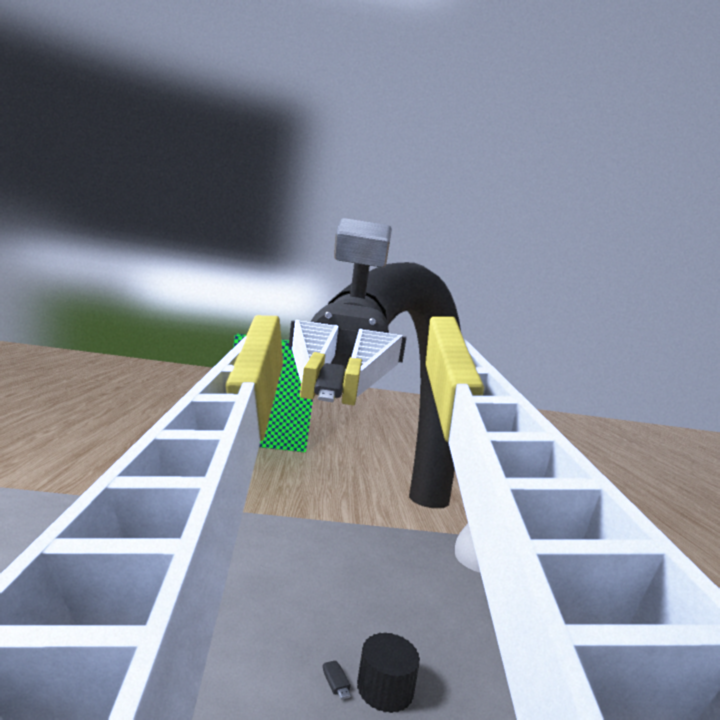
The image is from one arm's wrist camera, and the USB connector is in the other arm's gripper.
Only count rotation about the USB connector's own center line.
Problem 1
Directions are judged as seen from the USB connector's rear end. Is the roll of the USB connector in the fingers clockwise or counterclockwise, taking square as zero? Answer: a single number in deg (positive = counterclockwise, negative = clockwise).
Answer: 1
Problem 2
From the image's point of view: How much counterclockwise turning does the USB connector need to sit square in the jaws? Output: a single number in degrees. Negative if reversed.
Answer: 1
